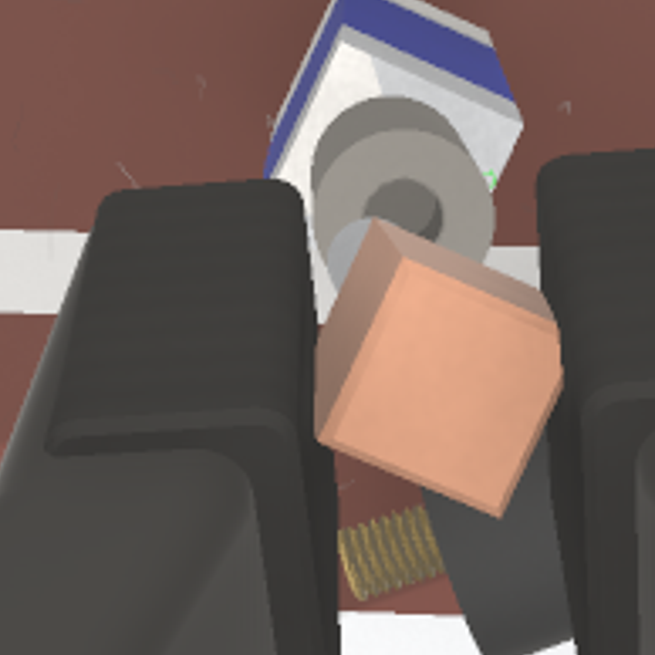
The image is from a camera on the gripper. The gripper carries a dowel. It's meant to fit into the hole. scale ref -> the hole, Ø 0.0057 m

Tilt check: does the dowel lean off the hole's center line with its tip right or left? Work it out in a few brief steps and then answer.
Tip at (369, 258)
20 mm back along its center line: (422, 341)
If it were straight, that would be at (384, 343)
The difference has a component of 37.8 px right
At about 19.76 px/mm, that's 37.8 / 19.76 = 1.9 mm
Its back end leans asin(1.9 / 20) = 5° that way, so its tip points left
Final answer: Left

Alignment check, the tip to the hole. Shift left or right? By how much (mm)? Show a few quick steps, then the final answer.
Tip at (369, 258), hole at (403, 219)
Gap along the axis ≈ 18.8 mm
Pushed straight in, it lands at (359, 202)
Its miss has a component of 44.5 px left
Scale that way ≈ 13.86 px/mm
Offset = 44.5 / 13.86 = 3.2 mm
Final answer: 3.2 mm right

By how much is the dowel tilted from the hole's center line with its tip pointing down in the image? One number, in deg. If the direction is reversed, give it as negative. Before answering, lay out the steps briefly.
Tip at (369, 258)
20 mm back along its center line: (422, 341)
If it were straight, that would be at (384, 343)
The difference has a component of 1.9 px up in the image
At about 19.25 px/mm, that's 1.9 / 19.25 = 0.1 mm
Its back end leans asin(0.1 / 20) = 0° that way
Final answer: 0

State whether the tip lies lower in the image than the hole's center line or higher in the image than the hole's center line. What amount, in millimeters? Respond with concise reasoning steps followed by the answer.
Tip at (369, 258), hole at (403, 219)
Gap along the axis ≈ 18.8 mm
Pushed straight in, it lands at (359, 202)
Its miss has a component of 16.6 px up in the image
Scale that way ≈ 13.63 px/mm
Offset = 16.6 / 13.63 = 1.2 mm
Final answer: 1.2 mm higher
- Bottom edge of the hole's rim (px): (403, 258)
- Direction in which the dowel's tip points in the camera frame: [-0.07, -0.11, 0.99]
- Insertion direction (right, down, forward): [0.02, -0.12, 0.99]
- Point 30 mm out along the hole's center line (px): (434, 323)
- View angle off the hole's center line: 12 degrees
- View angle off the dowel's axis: 14 degrees
